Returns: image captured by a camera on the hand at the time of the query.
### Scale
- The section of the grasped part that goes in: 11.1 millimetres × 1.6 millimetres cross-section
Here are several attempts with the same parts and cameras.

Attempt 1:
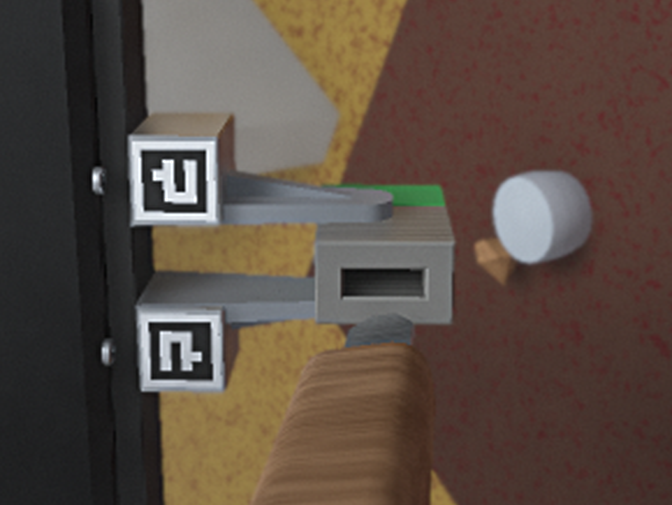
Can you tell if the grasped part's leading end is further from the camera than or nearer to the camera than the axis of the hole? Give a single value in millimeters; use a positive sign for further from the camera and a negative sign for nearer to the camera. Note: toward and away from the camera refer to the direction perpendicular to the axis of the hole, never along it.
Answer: 5.5
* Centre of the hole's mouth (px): (384, 284)
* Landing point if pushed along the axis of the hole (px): (383, 312)
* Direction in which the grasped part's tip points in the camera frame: [0.09, -0.16, 0.98]

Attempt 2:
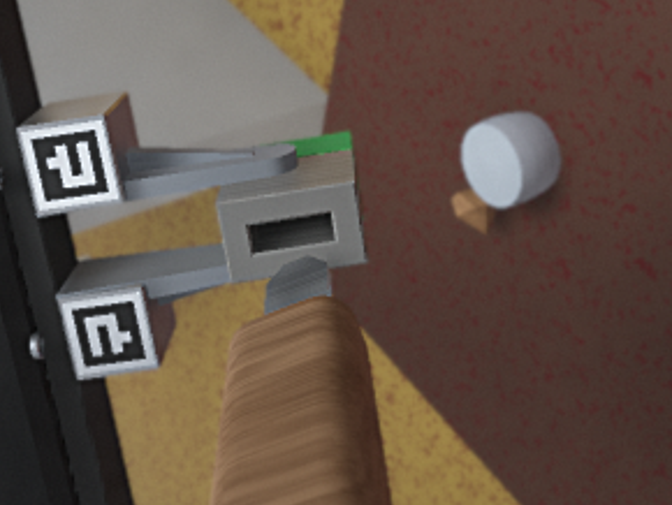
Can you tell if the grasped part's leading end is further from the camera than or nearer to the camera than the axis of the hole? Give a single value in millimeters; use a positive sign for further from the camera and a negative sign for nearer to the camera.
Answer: 4.4
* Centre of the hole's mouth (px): (292, 233)
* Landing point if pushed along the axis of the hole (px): (297, 257)
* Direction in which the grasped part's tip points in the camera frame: [-0.05, -0.26, 0.96]

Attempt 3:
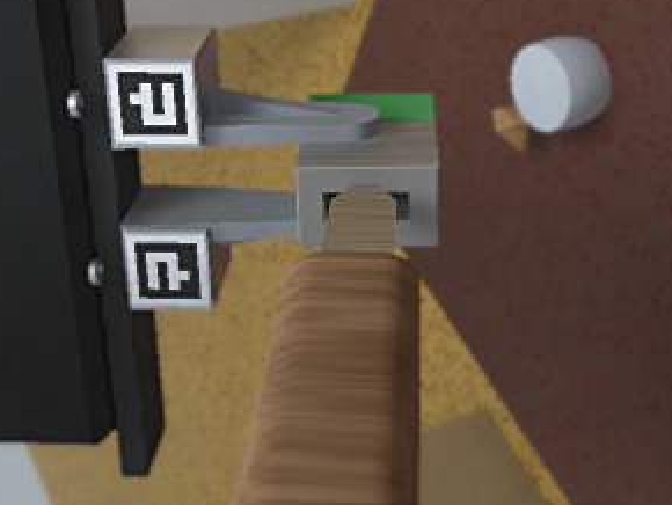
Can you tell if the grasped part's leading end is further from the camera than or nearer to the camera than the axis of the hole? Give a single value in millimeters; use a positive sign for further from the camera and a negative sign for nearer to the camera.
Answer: -5.1
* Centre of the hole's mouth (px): (367, 208)
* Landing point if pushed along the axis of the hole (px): (366, 181)
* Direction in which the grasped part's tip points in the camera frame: [0.06, -0.39, 0.92]

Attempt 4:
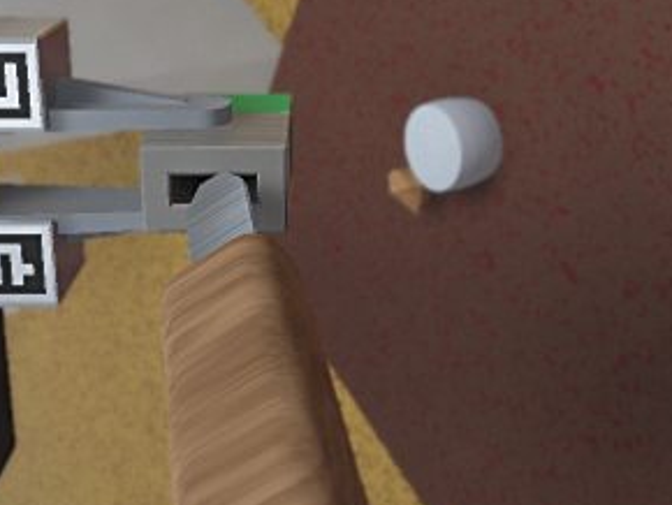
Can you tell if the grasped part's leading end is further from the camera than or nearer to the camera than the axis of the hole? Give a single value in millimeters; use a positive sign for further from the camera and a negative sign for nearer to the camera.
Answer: -2.2
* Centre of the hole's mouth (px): (214, 190)
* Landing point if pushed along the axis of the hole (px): (213, 177)
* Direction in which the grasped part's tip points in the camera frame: [-0.18, -0.40, 0.90]

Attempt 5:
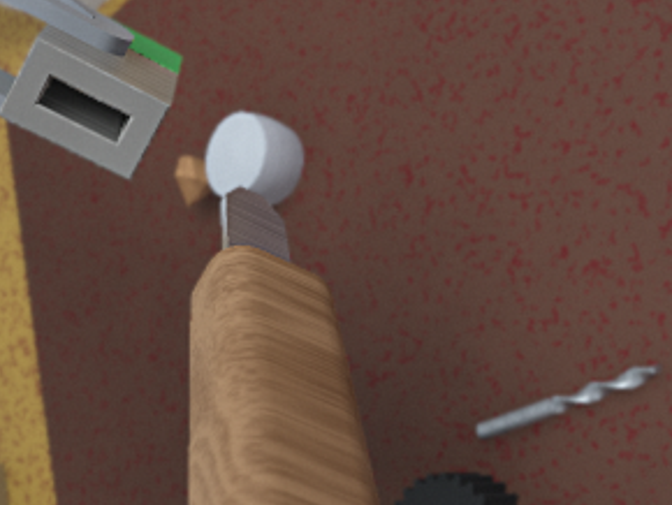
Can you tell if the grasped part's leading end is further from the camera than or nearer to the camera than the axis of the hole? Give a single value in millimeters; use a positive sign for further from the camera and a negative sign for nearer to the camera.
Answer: 6.9
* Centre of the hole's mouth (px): (84, 111)
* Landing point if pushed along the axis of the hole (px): (250, 183)
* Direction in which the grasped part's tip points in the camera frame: [-0.12, -0.38, 0.92]

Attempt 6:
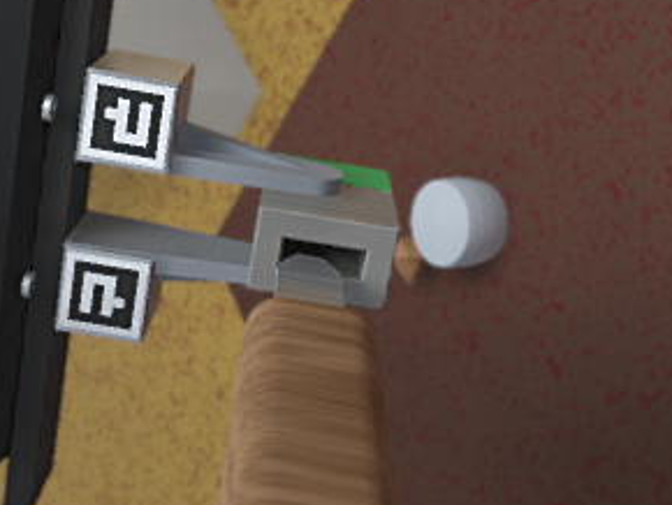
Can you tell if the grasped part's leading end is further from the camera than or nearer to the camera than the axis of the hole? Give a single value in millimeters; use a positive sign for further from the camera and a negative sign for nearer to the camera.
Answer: -0.4
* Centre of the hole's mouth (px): (323, 259)
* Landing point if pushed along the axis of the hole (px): (309, 257)
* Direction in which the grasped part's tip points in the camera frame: [-0.03, -0.27, 0.96]

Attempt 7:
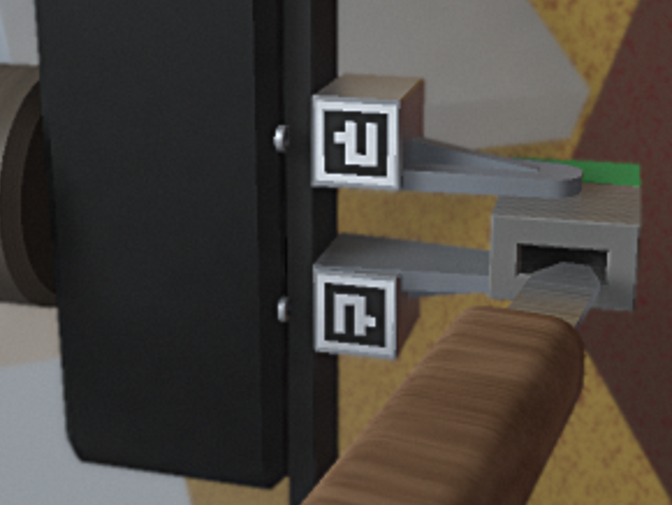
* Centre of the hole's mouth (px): (562, 263)
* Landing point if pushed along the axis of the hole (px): (576, 264)
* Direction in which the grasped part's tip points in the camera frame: [0.39, -0.26, 0.89]

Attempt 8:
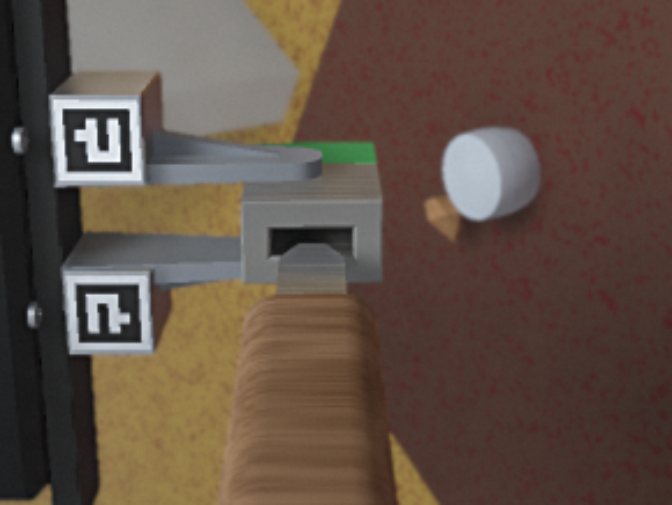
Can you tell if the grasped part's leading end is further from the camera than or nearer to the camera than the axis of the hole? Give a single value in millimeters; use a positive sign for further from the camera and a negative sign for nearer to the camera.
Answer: 0.0
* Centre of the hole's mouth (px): (312, 243)
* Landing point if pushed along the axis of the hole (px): (312, 243)
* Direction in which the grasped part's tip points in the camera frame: [-0.03, -0.29, 0.96]
